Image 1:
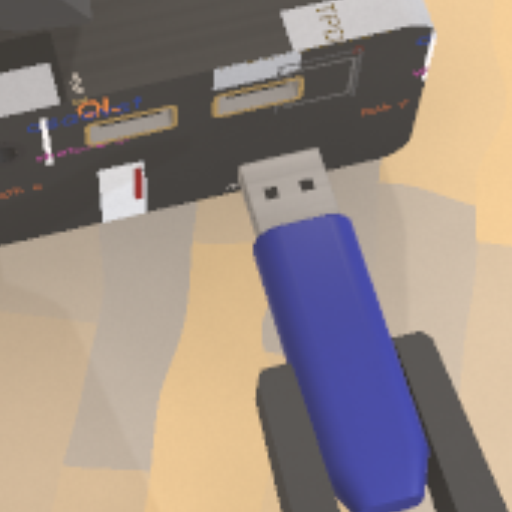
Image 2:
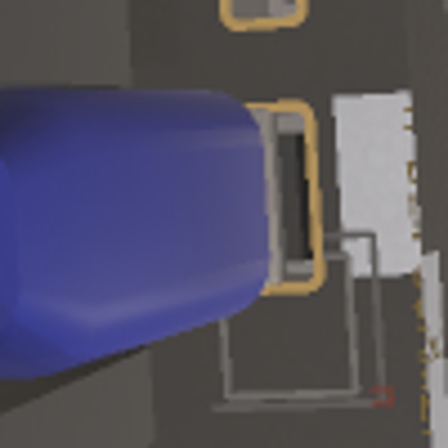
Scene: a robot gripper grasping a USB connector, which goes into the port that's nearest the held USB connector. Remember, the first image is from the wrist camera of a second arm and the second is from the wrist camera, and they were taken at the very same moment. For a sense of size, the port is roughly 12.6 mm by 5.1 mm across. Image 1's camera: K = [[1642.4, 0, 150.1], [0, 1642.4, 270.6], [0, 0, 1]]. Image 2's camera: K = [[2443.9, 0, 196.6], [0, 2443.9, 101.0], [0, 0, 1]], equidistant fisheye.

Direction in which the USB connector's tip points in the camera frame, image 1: [-0.24, -0.88, 0.42]
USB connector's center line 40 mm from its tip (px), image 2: (53, 226)
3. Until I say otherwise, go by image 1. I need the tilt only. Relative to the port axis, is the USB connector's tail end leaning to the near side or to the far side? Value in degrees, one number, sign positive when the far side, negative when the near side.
0
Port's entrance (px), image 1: (258, 97)
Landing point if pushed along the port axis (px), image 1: (255, 95)
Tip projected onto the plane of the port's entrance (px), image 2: (285, 190)
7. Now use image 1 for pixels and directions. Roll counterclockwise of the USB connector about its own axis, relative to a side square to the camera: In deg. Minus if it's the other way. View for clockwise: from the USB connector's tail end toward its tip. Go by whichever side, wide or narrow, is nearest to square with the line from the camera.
-12
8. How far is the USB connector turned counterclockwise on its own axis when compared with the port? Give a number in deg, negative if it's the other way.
0
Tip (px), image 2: (244, 197)
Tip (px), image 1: (277, 162)
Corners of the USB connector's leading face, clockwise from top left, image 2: (207, 112), (270, 108), (281, 282), (218, 285)
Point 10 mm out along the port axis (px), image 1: (276, 153)
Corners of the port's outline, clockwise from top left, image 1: (218, 97), (299, 79), (297, 96), (217, 115)
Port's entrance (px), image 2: (275, 198)
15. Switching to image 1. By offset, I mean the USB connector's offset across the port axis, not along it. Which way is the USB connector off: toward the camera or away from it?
Toward the camera, 1 mm.
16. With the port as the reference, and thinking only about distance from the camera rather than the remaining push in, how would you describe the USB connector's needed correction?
Further from the camera
